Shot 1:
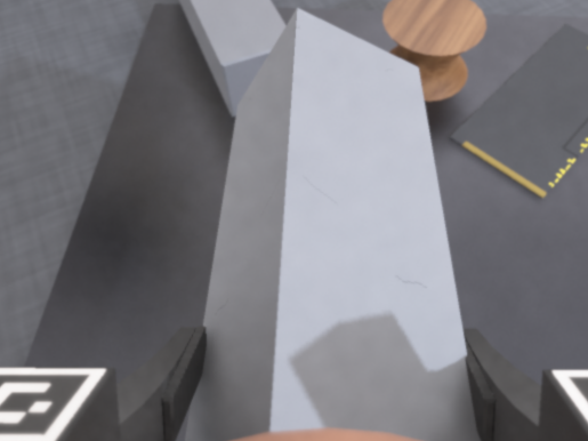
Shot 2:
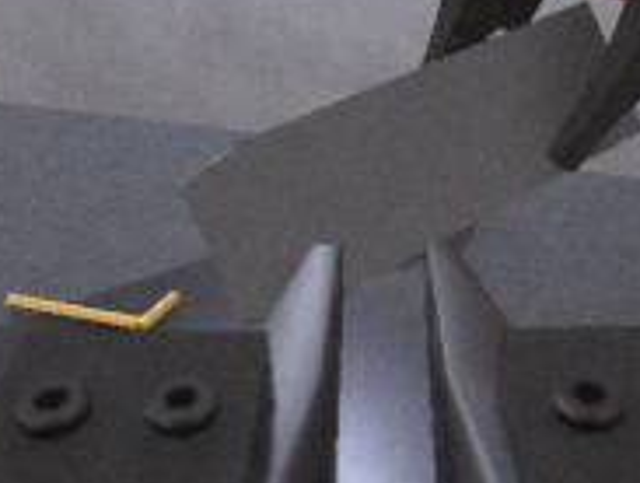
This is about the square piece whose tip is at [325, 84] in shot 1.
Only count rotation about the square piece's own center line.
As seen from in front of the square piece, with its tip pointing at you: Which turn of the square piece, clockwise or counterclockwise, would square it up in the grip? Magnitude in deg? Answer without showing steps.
30 deg clockwise
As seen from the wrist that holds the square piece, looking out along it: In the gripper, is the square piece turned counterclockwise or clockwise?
clockwise
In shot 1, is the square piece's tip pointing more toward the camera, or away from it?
away
